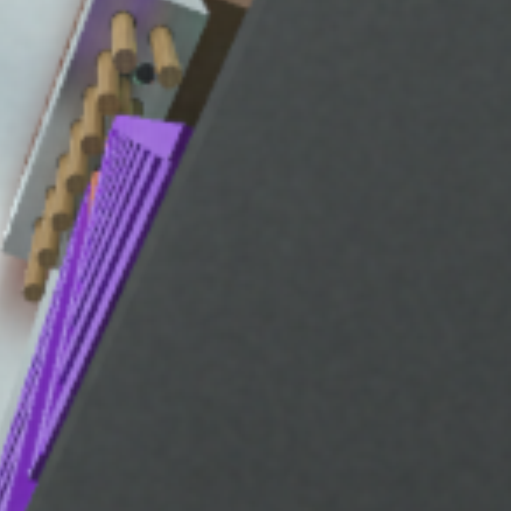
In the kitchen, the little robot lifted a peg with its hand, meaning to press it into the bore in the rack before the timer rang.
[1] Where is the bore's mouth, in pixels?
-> (145, 74)
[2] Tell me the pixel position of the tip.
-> (120, 86)
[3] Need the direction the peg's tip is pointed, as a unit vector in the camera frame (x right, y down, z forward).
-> [0.00, -0.43, 0.90]
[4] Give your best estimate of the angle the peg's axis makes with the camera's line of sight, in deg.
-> 19
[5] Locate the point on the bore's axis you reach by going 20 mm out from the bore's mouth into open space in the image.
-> (149, 99)
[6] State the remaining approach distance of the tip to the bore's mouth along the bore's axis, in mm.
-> Can't tell exactly at this size: about 0 to 18 mm. A closer look would help.
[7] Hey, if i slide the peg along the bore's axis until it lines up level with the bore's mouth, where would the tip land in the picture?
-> (120, 83)
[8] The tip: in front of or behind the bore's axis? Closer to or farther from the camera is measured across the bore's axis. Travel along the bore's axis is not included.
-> Behind
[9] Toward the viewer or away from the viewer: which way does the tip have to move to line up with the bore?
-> Toward
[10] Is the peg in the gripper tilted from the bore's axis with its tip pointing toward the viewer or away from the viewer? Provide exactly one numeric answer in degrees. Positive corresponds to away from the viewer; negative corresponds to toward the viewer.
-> -2
